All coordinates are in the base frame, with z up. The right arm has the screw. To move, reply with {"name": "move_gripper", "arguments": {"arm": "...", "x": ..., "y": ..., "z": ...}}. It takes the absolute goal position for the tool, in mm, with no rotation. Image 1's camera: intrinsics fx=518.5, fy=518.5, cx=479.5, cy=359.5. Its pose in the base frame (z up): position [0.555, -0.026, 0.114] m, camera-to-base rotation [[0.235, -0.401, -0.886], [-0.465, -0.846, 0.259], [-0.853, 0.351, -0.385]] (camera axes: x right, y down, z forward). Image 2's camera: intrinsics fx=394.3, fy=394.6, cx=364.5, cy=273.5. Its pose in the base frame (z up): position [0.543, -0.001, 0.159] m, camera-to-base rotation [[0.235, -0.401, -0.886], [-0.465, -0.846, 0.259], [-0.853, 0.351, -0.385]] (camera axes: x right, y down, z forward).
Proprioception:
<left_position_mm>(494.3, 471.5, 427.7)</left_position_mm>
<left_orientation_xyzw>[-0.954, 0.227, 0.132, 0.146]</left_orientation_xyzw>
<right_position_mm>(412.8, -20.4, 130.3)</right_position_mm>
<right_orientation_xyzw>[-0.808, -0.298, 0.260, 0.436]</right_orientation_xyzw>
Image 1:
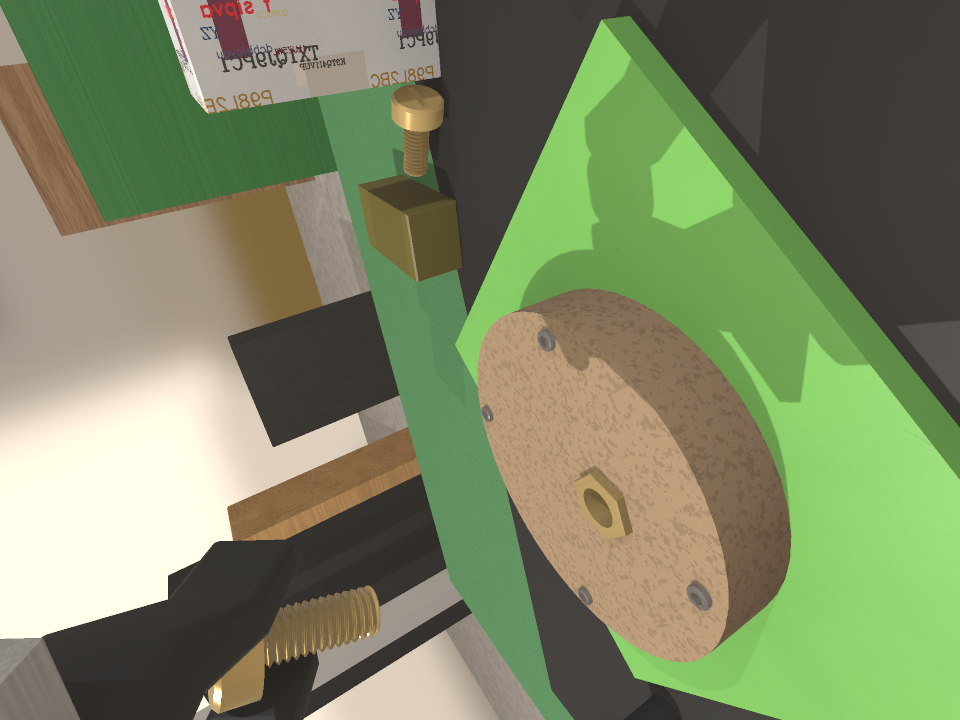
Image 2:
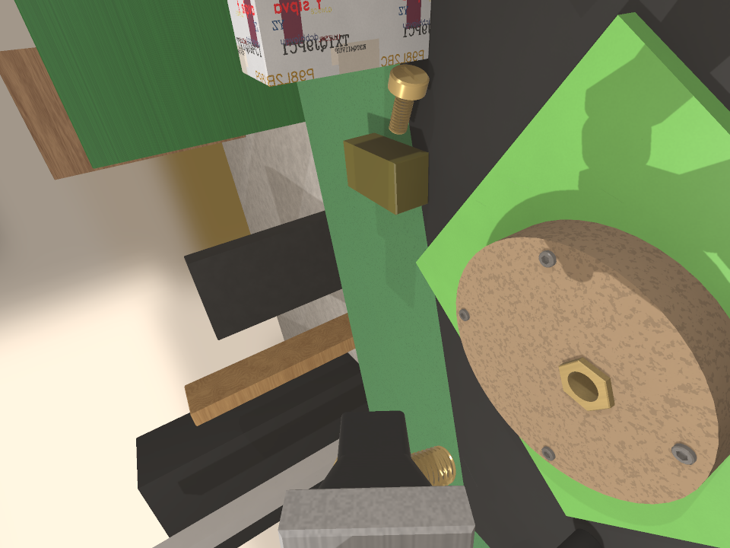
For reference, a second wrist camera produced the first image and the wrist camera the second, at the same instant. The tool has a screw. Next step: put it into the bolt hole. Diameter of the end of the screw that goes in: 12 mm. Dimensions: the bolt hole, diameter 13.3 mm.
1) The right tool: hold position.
{"name": "move_gripper", "arguments": {"arm": "right", "x": 412.8, "y": -20.4, "z": 130.3}}
